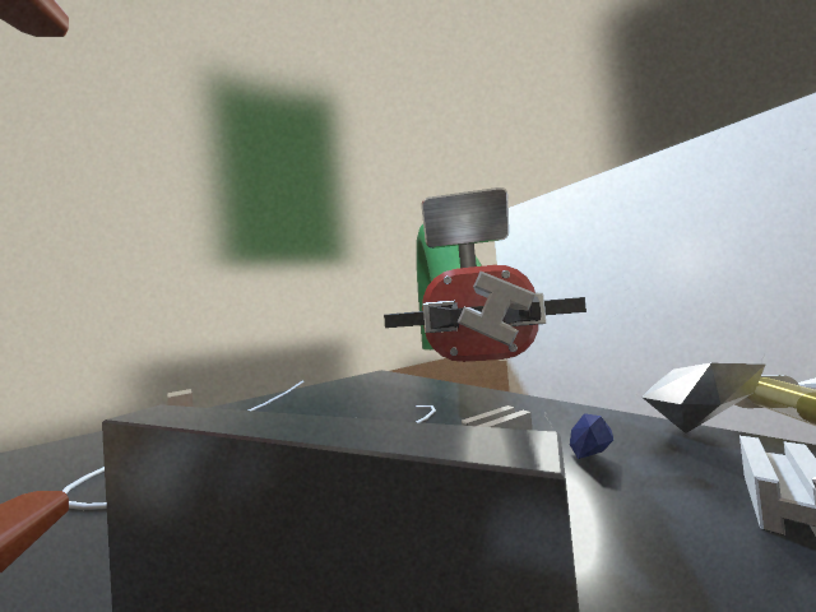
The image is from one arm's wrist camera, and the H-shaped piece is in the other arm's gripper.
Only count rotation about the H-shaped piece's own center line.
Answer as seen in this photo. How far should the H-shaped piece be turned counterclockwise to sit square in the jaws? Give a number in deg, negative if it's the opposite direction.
29
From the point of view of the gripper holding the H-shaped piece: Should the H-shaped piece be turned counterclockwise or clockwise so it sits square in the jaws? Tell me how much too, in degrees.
29° clockwise
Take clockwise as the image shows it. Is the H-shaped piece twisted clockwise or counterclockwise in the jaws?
clockwise
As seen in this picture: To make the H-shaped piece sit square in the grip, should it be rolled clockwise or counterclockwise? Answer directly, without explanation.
counterclockwise
